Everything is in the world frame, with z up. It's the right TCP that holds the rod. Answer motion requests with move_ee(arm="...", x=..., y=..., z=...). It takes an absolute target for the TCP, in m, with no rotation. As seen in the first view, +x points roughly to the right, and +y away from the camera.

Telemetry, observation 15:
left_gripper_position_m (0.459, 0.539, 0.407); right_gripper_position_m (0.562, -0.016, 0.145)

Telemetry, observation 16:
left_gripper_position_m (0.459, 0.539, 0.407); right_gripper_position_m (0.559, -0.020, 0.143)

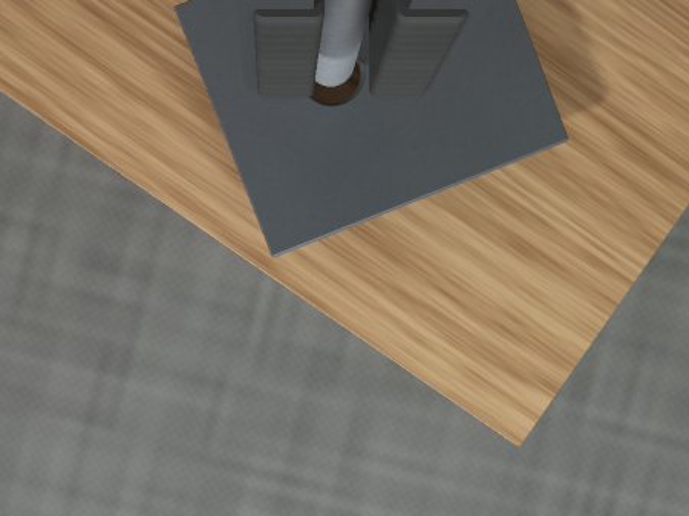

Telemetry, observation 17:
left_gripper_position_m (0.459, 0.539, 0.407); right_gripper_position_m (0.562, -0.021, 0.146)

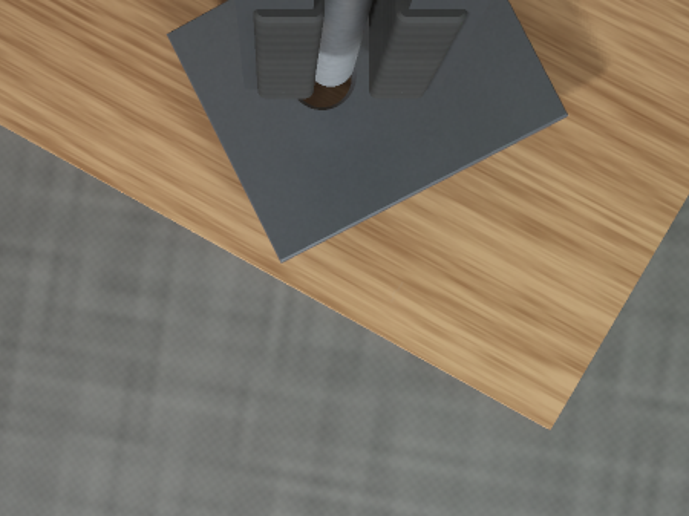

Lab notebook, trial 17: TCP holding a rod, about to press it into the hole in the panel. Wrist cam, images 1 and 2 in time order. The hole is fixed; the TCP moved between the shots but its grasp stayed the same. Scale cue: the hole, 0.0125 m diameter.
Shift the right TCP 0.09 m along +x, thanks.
move_ee(arm="right", x=0.652, y=-0.021, z=0.146)
